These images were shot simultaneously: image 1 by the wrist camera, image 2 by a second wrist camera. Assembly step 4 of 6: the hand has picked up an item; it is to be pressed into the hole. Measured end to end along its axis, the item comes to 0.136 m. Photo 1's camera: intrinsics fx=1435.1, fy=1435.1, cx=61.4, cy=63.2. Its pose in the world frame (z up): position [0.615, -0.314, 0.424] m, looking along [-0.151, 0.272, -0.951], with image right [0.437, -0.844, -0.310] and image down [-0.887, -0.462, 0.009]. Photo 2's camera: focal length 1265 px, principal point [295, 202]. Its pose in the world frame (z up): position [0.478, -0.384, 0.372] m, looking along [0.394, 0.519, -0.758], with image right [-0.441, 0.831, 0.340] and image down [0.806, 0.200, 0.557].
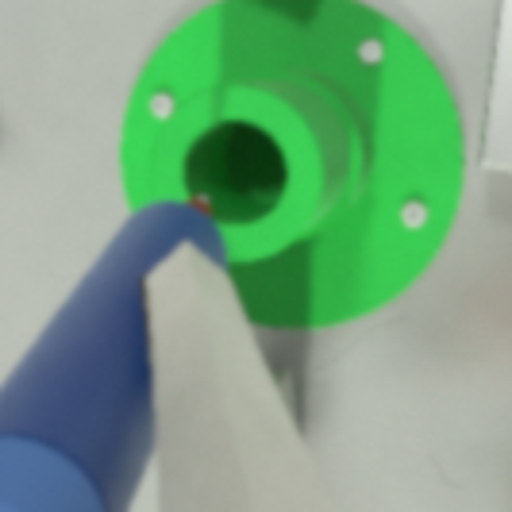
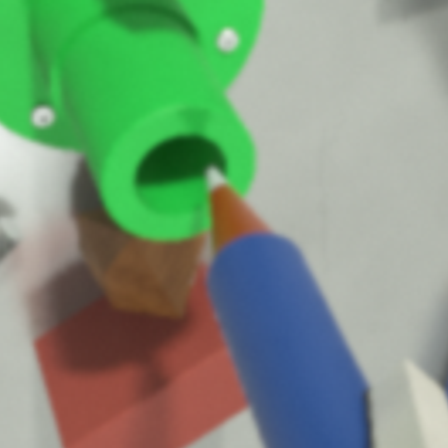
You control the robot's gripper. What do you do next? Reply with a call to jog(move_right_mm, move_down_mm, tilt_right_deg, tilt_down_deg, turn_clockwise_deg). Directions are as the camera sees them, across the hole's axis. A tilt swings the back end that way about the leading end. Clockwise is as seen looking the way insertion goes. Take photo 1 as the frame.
jog(4.0, -4.2, -5, -7, 0)
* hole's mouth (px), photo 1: [234, 172]
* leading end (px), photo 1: [202, 200]
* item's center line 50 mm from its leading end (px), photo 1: [154, 284]
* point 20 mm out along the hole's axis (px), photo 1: [209, 182]
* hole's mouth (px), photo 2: [181, 175]
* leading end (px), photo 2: [212, 172]
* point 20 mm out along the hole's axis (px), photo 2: [212, 238]
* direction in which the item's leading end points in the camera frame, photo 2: [-0.25, -0.47, 0.84]
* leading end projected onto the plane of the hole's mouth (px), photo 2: [201, 152]
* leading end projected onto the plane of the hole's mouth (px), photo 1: [210, 196]
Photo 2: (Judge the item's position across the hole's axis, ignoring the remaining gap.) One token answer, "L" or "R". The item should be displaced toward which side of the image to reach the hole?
L
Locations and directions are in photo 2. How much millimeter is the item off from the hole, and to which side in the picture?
5.2 mm to the right
